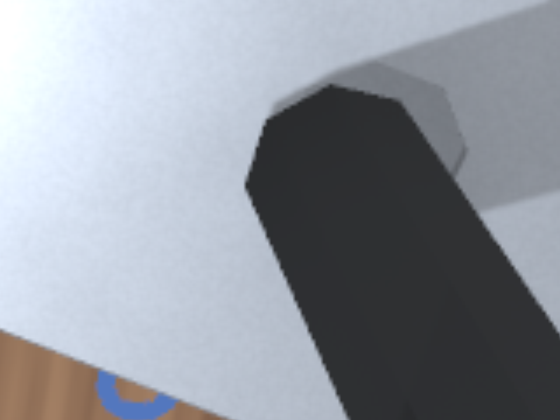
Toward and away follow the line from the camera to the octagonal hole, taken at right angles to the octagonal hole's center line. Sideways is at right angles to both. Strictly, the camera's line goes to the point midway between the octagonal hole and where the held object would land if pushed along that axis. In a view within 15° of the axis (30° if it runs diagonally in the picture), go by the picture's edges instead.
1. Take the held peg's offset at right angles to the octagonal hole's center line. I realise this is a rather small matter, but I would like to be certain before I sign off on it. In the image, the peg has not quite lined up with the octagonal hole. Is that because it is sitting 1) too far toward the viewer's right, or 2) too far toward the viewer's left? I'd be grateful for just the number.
2

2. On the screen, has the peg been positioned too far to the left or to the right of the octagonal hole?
It has been positioned too far to the left.

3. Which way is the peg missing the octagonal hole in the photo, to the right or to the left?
It's missing it to the left.

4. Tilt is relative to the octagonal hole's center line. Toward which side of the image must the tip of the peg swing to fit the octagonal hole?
Right

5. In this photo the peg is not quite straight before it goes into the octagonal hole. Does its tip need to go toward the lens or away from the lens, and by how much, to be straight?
Away from the lens, 4°

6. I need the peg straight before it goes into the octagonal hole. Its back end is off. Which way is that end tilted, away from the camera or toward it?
Away from the camera.
